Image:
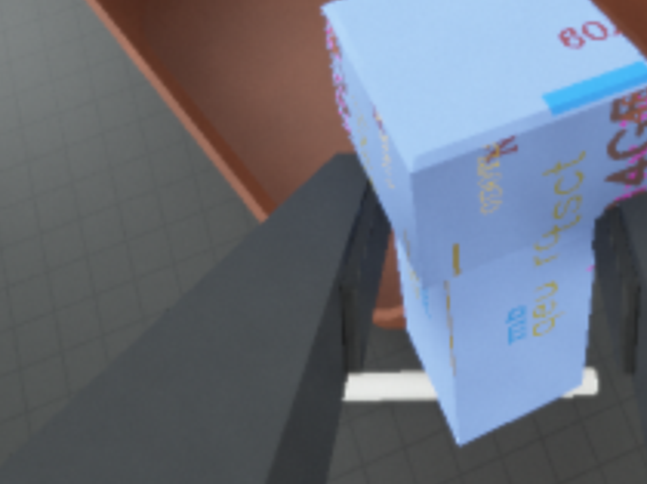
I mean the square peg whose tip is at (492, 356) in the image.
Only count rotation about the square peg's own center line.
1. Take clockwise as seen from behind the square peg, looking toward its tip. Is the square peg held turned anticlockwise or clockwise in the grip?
Anticlockwise
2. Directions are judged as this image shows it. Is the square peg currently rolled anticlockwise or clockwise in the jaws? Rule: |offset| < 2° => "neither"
Anticlockwise
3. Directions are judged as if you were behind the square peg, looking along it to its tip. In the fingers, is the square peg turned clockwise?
No
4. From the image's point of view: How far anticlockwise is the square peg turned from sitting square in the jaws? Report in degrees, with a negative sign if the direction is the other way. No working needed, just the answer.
26
